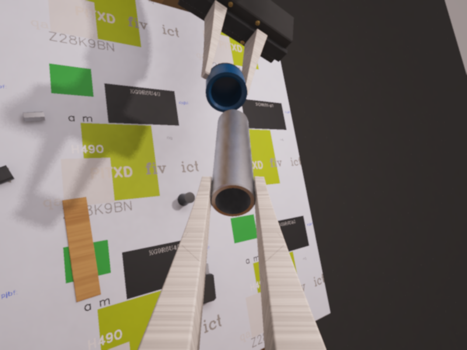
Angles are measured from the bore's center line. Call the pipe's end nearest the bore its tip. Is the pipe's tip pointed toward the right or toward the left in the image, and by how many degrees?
Toward the right, 4°

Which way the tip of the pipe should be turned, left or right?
It should be turned to the left.

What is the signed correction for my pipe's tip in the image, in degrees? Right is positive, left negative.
-4°

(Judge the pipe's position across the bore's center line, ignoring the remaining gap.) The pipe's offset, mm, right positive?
1.7 mm

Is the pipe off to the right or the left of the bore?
It's off to the right.
